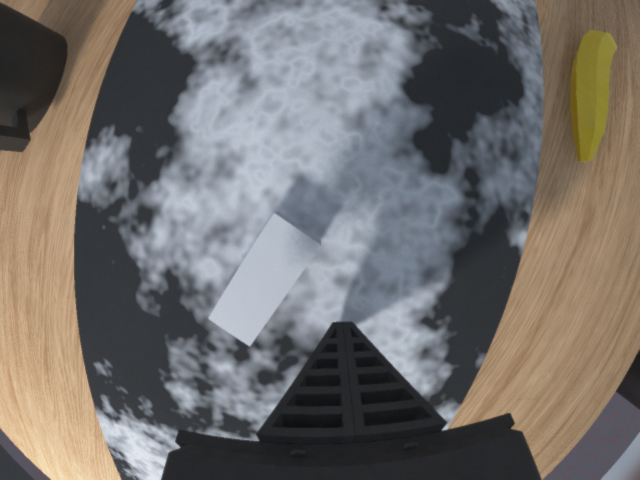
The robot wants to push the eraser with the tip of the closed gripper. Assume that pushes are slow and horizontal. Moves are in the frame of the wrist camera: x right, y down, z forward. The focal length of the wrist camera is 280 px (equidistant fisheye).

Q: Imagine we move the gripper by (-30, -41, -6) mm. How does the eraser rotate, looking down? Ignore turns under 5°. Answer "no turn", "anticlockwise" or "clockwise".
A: anticlockwise

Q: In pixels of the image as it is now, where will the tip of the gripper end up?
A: (274, 243)

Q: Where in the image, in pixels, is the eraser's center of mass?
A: (262, 280)

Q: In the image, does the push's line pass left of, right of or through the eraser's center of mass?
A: Right of it
